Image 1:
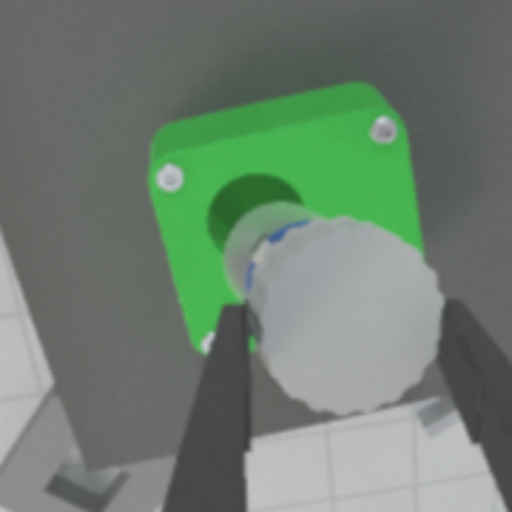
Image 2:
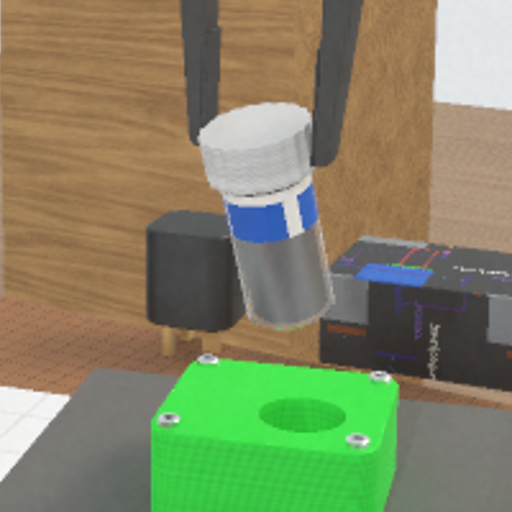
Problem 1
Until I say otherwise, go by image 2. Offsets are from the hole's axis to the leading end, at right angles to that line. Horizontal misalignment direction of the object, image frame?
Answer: left
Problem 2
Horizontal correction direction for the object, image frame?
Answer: right
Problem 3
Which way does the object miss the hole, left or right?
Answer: left
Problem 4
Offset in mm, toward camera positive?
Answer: 3.3 mm
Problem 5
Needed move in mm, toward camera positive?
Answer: -3.3 mm
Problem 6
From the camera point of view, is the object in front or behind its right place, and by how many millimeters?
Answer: In front, 3.3 mm
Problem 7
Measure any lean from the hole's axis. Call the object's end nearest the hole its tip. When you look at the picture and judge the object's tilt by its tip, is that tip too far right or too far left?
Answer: The tip is too far right.
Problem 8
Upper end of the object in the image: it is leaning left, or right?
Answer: left
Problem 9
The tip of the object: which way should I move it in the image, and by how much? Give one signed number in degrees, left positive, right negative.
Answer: 11°
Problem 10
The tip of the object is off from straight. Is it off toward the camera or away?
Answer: away
